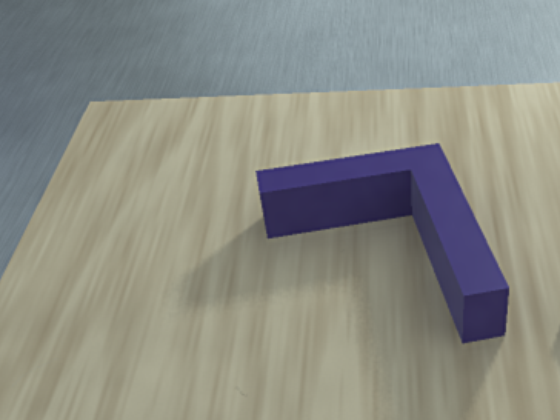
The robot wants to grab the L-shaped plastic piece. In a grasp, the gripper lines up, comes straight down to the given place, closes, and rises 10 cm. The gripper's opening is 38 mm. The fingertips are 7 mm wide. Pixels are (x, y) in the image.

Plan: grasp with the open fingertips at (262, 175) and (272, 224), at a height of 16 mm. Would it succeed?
Yes.
